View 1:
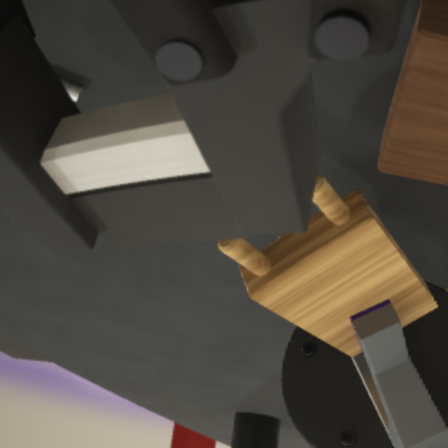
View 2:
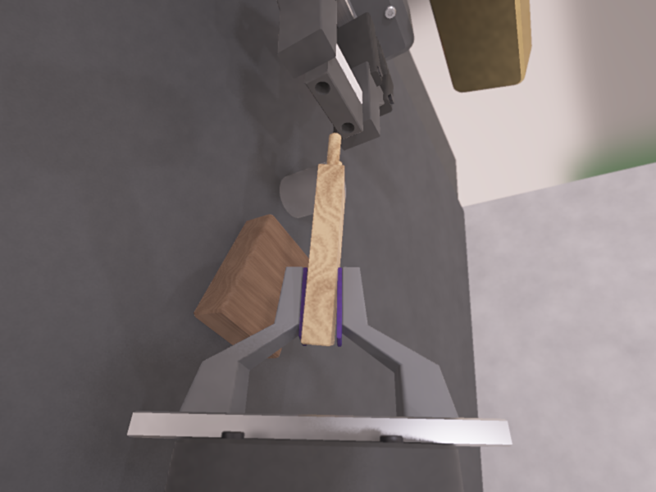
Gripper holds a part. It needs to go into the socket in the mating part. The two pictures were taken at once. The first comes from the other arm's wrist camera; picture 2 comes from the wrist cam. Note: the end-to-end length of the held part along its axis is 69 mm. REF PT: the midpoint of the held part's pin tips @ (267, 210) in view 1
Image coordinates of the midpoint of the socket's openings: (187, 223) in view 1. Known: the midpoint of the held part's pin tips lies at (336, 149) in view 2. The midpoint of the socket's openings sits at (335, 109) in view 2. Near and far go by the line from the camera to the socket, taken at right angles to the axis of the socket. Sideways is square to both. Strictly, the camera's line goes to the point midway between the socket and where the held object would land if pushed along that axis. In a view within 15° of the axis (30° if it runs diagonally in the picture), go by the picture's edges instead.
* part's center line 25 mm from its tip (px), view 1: (325, 263)
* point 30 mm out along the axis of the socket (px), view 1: (245, 308)
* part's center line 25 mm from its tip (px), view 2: (330, 214)
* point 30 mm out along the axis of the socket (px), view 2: (334, 177)
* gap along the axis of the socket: 0.006 m
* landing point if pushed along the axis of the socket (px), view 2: (336, 138)
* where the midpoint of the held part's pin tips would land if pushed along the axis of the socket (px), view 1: (257, 188)

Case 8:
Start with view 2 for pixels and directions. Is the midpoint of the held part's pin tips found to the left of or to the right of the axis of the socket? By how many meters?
0.000 m

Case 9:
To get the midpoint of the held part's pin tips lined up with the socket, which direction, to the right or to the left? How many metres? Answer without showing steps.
0.000 m

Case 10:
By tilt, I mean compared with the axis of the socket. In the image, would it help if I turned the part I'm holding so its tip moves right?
No

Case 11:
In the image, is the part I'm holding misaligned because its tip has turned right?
Yes

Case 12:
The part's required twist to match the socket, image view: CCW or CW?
CCW

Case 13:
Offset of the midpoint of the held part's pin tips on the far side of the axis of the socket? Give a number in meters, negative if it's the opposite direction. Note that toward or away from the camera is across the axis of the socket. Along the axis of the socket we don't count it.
+0.013

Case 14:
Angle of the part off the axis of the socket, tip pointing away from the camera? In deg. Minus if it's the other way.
-15

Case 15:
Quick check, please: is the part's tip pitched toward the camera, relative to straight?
Yes
